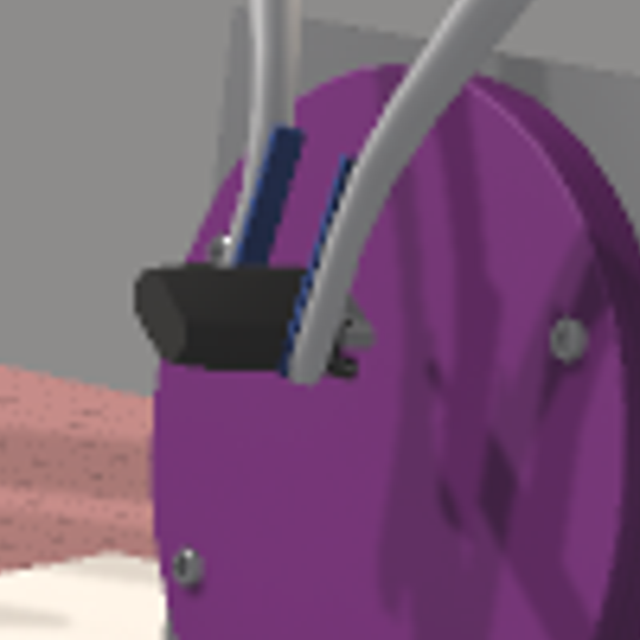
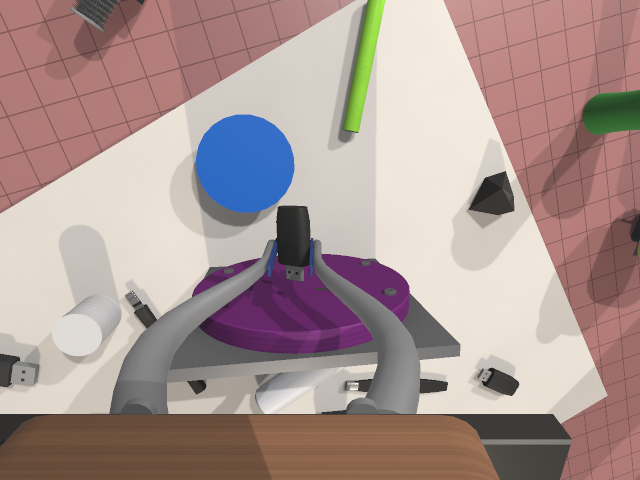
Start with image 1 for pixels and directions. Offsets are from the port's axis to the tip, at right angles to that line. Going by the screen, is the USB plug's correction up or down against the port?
The correction is down on the screen.
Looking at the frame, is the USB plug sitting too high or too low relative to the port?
Too high
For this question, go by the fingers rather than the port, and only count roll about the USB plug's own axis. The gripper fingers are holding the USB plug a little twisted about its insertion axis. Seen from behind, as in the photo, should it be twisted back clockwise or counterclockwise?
Counterclockwise
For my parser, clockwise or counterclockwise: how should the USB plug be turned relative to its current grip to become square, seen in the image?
counterclockwise
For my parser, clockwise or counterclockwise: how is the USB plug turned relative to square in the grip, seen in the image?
clockwise
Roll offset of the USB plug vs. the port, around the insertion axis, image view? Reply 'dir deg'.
cw 37
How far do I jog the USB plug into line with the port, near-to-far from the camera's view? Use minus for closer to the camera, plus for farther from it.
+14.4 mm
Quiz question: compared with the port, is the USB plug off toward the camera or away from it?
Toward it
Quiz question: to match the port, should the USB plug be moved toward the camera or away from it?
Away from it
